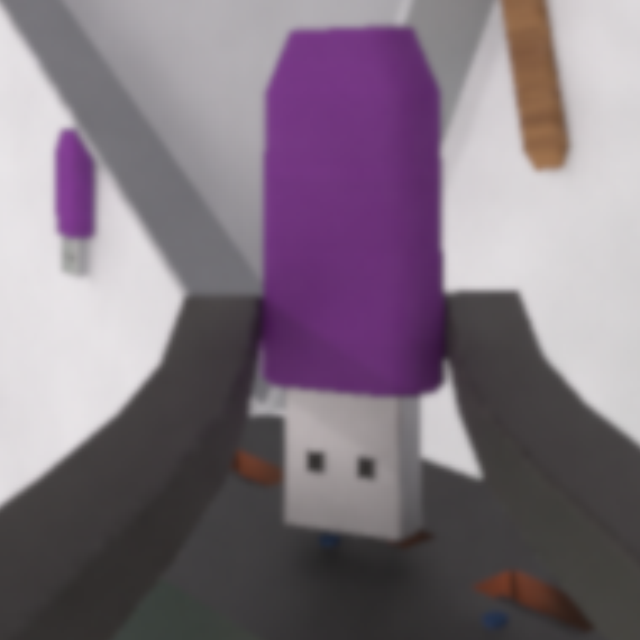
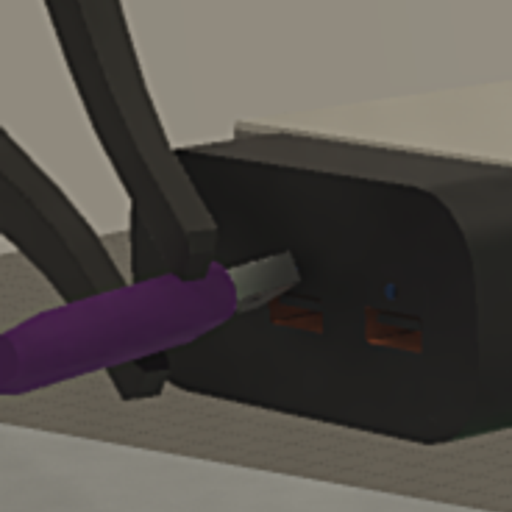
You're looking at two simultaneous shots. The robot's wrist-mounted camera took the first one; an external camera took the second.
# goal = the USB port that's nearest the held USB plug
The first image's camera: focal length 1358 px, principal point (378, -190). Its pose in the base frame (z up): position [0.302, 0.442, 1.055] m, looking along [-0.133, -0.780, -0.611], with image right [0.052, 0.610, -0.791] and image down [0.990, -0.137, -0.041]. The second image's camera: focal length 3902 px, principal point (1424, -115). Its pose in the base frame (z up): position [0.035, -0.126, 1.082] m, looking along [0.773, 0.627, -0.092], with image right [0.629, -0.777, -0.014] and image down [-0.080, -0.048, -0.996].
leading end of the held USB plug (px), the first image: (352, 527)
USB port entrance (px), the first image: (375, 525)
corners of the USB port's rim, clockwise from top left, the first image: (316, 515), (357, 501), (438, 536), (396, 552)
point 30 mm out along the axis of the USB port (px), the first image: (359, 196)
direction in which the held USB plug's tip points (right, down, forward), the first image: [0.01, 0.97, -0.22]
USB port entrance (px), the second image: (295, 310)
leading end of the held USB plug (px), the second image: (273, 279)
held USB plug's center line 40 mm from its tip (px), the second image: (22, 356)
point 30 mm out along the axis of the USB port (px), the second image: (103, 347)
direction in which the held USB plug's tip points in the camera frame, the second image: [0.59, -0.17, 0.79]
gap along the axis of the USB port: 1.6 mm
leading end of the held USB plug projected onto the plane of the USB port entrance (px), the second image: (283, 277)
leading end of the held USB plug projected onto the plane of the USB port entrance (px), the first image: (353, 546)
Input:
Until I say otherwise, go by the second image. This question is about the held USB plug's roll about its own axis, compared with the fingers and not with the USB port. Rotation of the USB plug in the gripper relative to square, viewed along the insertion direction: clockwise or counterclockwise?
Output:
Clockwise
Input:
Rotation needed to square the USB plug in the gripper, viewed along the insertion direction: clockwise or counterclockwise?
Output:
Counterclockwise
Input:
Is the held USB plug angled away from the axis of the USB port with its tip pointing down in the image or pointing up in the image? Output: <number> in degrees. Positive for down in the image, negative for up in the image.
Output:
-6
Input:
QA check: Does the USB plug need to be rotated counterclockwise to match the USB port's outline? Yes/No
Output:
No
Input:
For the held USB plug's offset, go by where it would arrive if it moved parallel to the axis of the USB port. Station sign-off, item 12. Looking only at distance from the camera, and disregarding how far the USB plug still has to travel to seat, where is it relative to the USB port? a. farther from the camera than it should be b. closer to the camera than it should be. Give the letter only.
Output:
a
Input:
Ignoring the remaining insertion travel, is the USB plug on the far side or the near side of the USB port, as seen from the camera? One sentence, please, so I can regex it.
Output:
It is on the far side.
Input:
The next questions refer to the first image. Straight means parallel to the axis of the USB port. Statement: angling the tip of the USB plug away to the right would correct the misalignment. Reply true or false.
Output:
true
